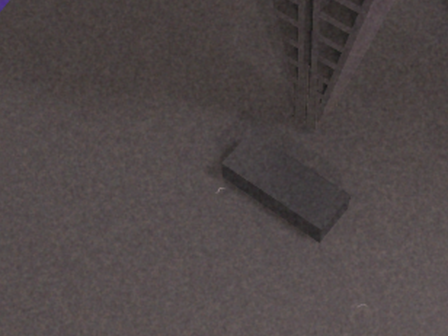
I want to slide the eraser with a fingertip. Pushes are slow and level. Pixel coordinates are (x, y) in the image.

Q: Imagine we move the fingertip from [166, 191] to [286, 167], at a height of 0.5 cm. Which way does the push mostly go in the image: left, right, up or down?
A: right

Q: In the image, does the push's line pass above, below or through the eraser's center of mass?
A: Above it

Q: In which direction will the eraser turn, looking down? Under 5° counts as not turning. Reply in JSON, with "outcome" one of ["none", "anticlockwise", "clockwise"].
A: {"outcome": "clockwise"}
